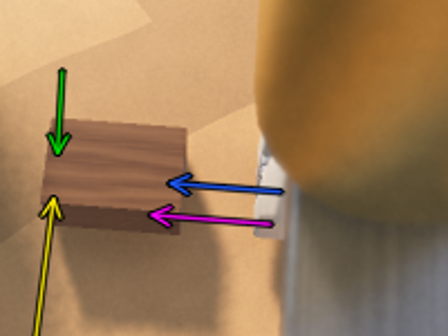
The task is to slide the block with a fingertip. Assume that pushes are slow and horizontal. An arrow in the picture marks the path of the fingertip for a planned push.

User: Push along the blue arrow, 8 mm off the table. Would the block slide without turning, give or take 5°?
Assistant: Yes.
